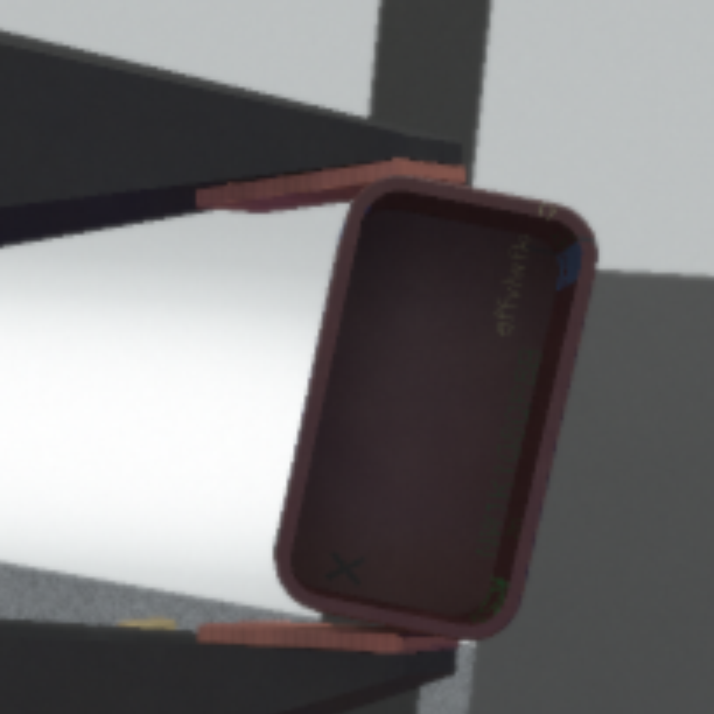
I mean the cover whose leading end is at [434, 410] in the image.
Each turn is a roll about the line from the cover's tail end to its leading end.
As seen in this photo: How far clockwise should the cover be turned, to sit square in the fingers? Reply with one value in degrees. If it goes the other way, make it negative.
-12
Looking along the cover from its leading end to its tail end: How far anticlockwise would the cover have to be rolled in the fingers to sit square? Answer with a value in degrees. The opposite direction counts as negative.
12
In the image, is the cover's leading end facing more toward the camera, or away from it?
Toward
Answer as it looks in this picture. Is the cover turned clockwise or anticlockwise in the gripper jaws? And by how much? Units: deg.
Clockwise, 12°
